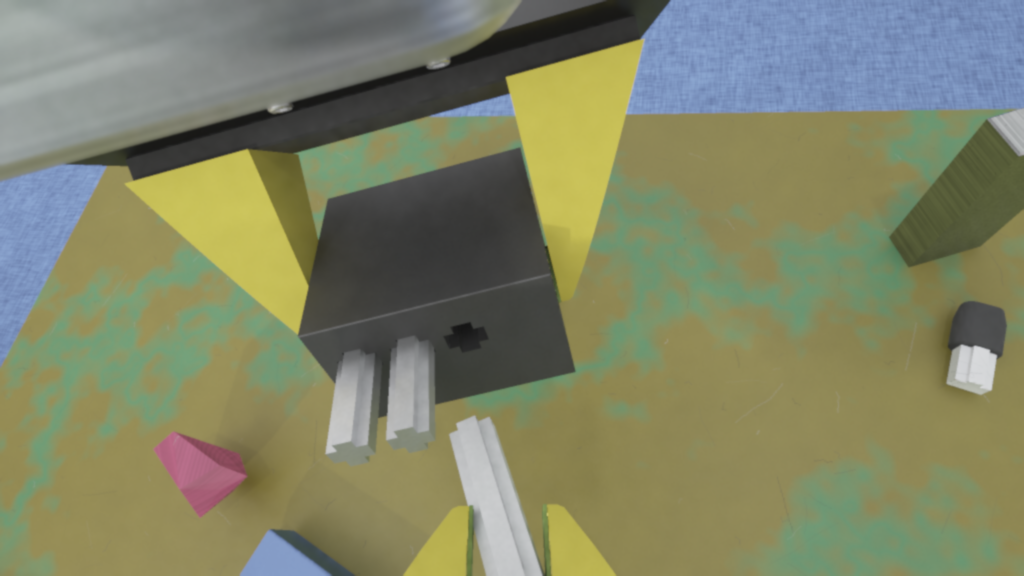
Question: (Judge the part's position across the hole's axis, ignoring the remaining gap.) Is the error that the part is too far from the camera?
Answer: Yes

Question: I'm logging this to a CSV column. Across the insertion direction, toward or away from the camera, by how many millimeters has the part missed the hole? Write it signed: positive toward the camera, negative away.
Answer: -4.4

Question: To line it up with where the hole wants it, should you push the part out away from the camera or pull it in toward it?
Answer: Pull in

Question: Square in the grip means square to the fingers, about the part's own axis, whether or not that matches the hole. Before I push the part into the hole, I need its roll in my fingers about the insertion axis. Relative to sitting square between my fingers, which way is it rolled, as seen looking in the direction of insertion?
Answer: Counterclockwise

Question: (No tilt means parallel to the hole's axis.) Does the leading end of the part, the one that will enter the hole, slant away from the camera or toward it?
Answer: away

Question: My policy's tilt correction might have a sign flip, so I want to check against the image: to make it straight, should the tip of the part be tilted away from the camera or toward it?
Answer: The tip should be tilted toward the camera.

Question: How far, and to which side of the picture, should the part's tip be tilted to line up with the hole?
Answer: 11° to the right

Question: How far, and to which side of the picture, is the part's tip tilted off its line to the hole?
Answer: 11° to the left
